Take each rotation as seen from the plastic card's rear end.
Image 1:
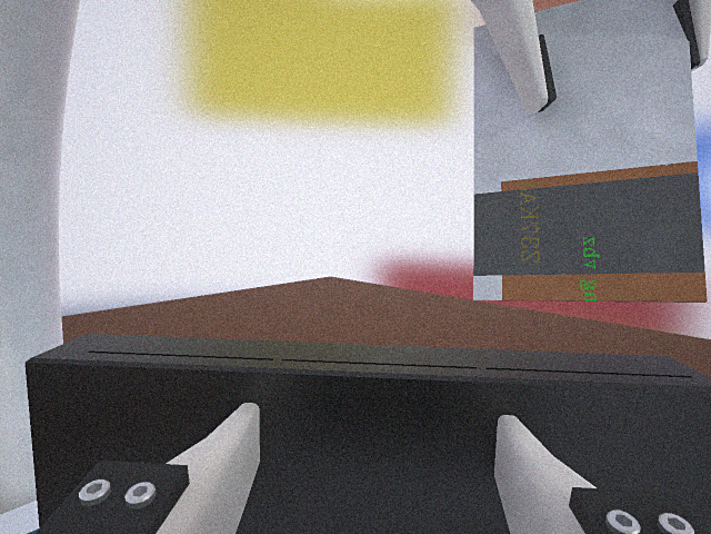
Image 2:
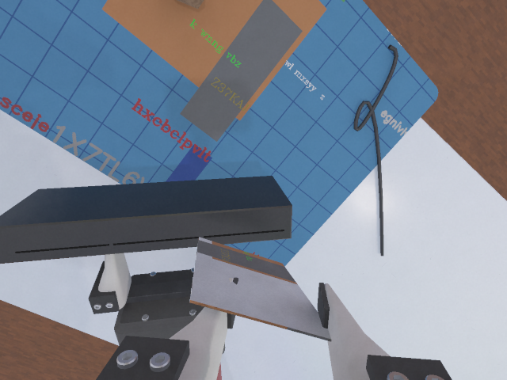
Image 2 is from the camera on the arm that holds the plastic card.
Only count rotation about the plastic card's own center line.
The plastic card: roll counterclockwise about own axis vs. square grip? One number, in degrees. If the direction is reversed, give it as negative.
-18
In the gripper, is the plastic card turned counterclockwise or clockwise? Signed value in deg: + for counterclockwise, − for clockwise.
-18
